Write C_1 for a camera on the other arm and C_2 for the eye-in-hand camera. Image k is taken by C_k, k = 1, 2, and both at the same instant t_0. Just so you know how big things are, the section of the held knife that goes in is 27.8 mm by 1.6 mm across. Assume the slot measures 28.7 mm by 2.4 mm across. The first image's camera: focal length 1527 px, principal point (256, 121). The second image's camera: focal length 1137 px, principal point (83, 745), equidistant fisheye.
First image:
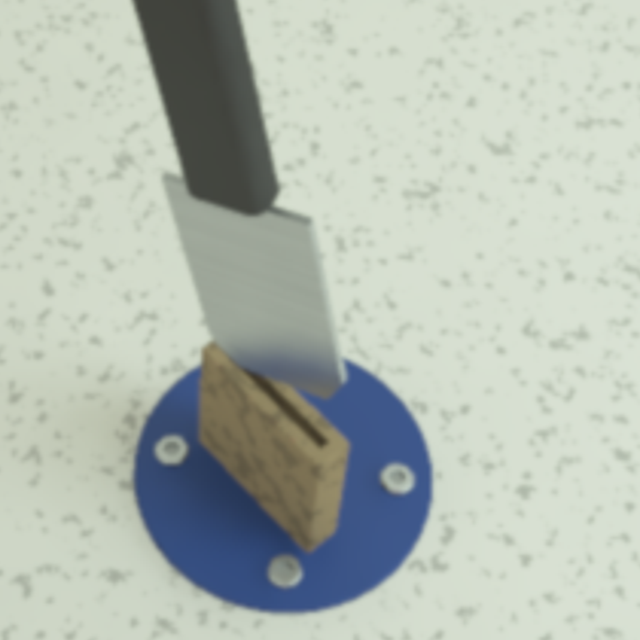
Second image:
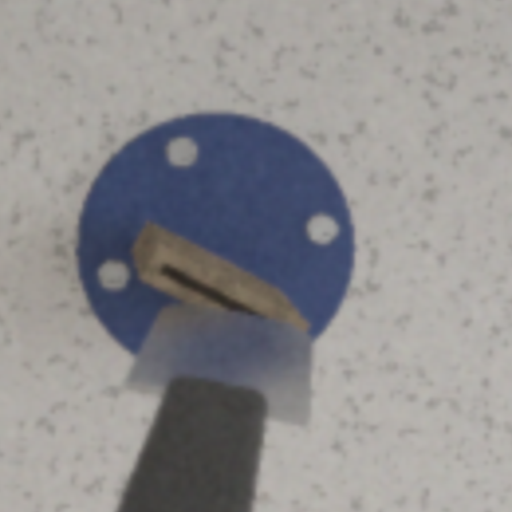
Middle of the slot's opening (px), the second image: (226, 301)
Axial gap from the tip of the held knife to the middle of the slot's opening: 7 mm
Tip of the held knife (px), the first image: (283, 381)
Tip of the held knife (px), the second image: (240, 314)
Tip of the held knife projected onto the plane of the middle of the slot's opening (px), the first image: (281, 401)
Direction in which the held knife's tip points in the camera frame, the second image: [0.19, -0.59, 0.79]
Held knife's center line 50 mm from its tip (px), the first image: (237, 206)
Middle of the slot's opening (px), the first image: (273, 394)
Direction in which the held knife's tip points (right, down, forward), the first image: [0.16, 0.69, 0.71]
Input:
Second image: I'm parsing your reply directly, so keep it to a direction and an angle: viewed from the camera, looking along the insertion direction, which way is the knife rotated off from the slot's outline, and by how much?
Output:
counterclockwise 20°
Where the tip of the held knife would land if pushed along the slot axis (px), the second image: (235, 306)
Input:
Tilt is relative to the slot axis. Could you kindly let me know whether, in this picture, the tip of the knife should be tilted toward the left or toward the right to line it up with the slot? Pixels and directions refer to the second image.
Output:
The tip should be tilted toward the left.
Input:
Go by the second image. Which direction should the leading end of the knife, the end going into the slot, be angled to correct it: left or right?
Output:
left
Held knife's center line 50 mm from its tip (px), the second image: (217, 398)
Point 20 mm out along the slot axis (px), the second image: (239, 324)
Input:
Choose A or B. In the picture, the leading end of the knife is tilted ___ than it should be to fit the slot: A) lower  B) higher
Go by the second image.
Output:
B
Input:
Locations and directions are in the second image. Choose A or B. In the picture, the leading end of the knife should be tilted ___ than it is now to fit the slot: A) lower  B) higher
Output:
A
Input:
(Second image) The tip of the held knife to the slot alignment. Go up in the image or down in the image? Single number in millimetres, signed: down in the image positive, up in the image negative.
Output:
-1
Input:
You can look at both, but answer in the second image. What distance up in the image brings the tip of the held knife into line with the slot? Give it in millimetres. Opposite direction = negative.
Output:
1
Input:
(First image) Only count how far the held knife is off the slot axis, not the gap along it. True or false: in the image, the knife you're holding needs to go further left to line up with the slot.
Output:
True
